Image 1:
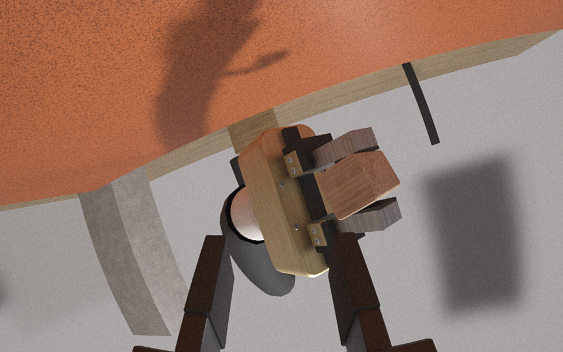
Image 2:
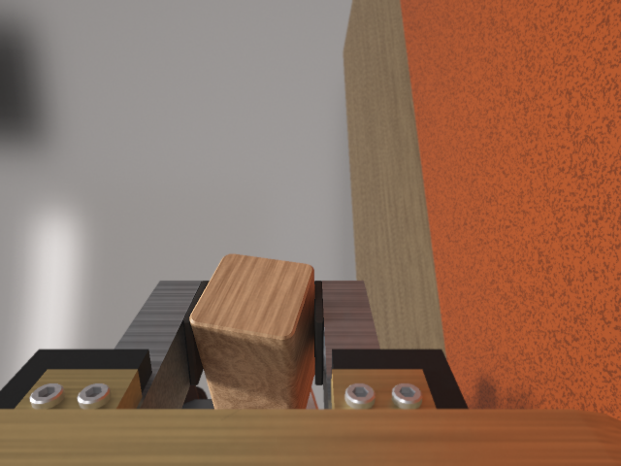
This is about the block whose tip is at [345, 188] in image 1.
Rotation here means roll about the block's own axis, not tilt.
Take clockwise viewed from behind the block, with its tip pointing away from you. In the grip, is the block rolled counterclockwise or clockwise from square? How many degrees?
Clockwise, 13 degrees
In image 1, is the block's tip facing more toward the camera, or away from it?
Toward
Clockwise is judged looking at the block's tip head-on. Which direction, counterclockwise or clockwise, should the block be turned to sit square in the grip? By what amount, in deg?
Clockwise, 13 degrees
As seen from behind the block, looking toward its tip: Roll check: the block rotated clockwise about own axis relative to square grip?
Yes
